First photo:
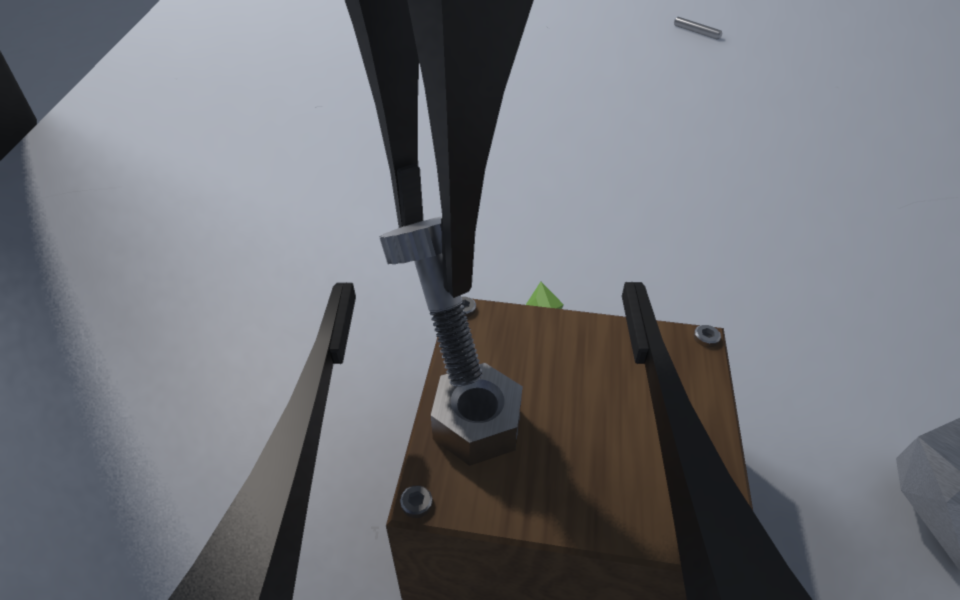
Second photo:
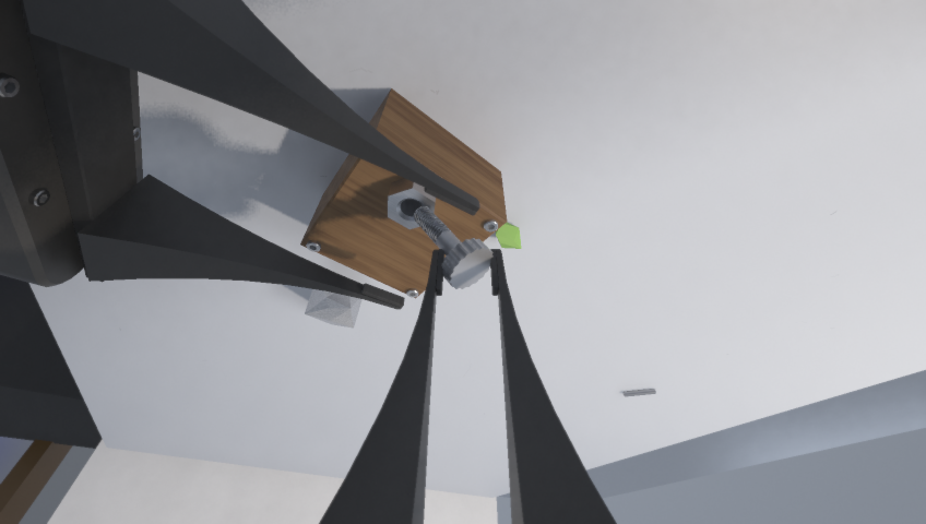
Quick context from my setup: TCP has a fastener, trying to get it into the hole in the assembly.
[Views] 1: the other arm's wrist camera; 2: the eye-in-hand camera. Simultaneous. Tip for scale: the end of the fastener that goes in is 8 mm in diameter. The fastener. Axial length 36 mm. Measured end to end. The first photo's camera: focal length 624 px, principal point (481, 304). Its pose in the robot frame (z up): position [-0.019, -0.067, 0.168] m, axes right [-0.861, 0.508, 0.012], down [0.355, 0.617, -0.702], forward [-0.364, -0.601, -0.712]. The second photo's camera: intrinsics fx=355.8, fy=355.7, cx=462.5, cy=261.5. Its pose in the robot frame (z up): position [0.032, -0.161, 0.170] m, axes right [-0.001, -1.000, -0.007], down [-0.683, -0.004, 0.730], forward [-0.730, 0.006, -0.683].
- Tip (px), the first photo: (466, 379)
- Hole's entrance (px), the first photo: (477, 400)
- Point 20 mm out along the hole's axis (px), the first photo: (478, 342)
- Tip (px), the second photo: (421, 213)
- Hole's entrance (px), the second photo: (411, 210)
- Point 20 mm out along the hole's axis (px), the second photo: (405, 243)
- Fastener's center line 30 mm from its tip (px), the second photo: (462, 258)
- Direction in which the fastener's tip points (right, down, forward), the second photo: [-0.57, -0.62, 0.54]
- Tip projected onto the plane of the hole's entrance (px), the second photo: (421, 209)
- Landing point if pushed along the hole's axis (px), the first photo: (466, 386)
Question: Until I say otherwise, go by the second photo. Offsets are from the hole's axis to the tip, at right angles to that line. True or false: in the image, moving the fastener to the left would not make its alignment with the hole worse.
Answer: True
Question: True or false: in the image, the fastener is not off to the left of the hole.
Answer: True
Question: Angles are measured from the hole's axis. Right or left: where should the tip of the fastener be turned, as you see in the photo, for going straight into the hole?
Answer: right
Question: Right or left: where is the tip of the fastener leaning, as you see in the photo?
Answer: left
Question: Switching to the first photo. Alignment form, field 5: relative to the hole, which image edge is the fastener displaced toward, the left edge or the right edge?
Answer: Left edge
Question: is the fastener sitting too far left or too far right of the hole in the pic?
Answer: too far left
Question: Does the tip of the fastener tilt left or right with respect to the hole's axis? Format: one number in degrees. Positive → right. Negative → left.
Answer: 15
